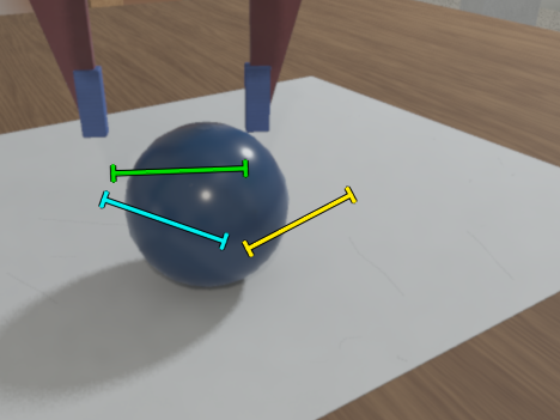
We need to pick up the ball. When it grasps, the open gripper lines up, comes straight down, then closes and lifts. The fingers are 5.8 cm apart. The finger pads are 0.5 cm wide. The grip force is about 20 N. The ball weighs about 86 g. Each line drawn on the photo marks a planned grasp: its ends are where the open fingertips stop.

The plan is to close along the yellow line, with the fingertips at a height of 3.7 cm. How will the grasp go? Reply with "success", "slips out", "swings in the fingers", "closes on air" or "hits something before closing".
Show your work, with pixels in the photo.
Open fingertips: (247, 248) and (350, 194)
Way in: clear.
Between the pads: nothing. They close 0.6 cm to the side of it.
Answer: closes on air
